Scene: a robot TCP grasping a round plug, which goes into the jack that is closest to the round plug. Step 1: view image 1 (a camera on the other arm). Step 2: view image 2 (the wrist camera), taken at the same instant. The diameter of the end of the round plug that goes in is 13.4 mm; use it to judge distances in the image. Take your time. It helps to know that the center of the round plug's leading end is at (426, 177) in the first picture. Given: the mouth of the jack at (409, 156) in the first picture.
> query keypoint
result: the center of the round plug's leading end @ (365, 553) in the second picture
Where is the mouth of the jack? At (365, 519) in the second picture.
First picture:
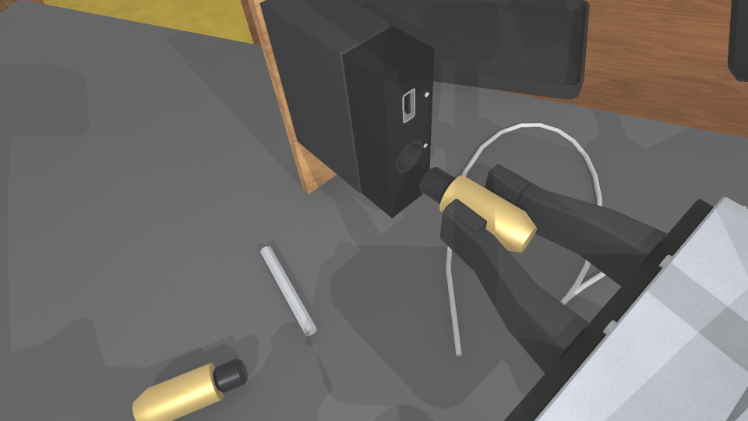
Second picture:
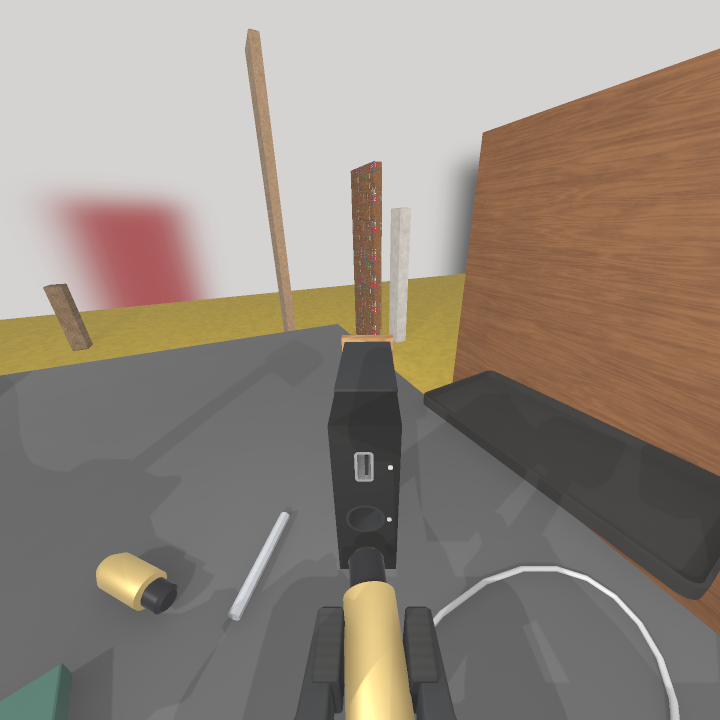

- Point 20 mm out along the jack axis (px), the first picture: (443, 180)
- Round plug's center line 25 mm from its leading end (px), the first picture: (473, 206)
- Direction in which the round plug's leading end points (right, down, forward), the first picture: [-0.75, -0.51, 0.42]
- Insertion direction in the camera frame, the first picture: [-0.67, -0.56, 0.49]
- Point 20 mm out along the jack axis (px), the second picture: (364, 571)
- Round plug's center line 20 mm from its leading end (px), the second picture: (371, 617)
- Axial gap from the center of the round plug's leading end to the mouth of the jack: 10.3 mm
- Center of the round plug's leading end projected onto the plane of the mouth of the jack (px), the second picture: (366, 528)
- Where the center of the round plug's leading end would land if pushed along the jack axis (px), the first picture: (409, 165)
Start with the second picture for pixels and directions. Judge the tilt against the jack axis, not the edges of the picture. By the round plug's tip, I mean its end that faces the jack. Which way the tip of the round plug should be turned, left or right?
It should be turned to the right.
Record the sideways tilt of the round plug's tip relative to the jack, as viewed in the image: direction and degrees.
Left, 6.2°
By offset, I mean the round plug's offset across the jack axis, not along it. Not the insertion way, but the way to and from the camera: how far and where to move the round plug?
6.0 mm closer to the camera
